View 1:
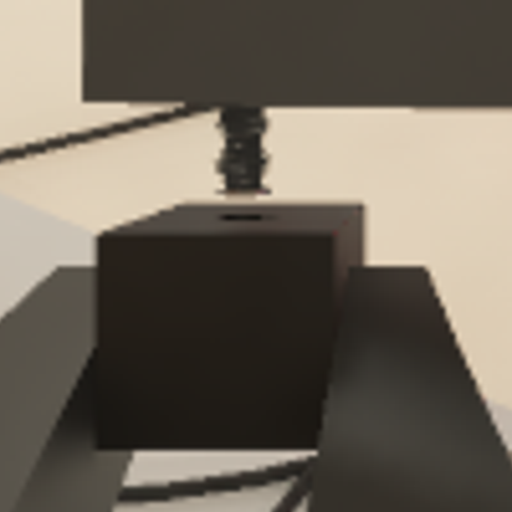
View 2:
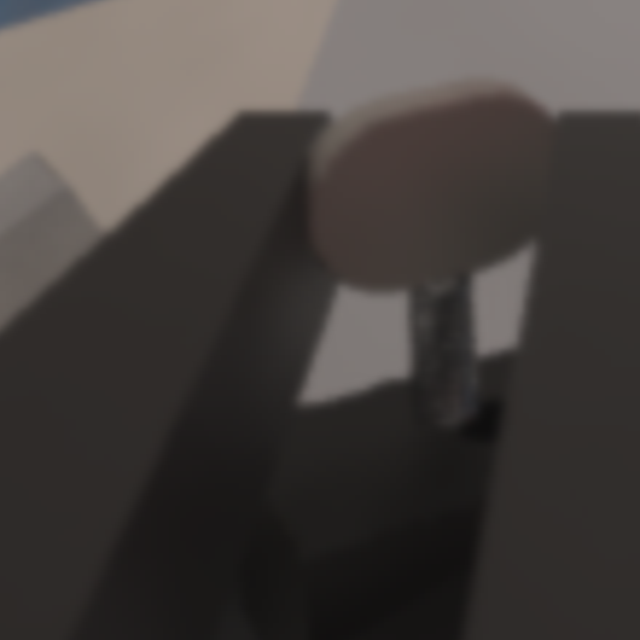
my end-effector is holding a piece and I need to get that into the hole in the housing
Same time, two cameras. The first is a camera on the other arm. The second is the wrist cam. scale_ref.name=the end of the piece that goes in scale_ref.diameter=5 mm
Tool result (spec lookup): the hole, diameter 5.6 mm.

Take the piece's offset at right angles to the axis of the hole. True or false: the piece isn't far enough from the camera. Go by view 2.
True
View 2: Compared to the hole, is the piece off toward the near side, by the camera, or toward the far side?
Toward the near side, 1.5 mm.
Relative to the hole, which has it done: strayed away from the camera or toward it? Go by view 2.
toward
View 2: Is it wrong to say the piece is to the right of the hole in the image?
Yes
